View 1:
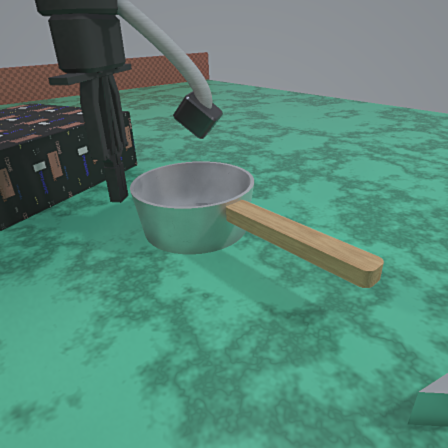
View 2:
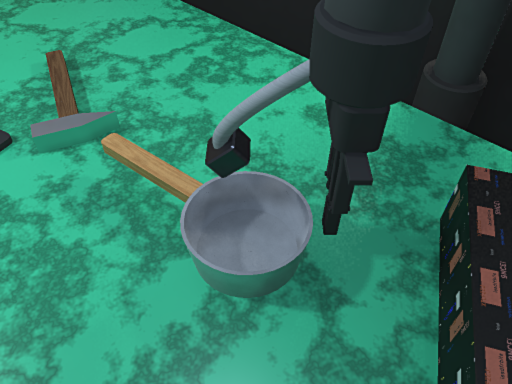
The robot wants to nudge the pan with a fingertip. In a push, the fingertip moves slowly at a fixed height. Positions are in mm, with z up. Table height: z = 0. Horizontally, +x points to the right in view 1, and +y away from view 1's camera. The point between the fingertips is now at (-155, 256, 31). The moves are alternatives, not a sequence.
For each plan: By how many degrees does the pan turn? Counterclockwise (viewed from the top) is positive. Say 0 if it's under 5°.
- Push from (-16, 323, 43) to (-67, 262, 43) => 15
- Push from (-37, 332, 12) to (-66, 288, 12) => 11
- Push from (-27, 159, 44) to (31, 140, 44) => 11
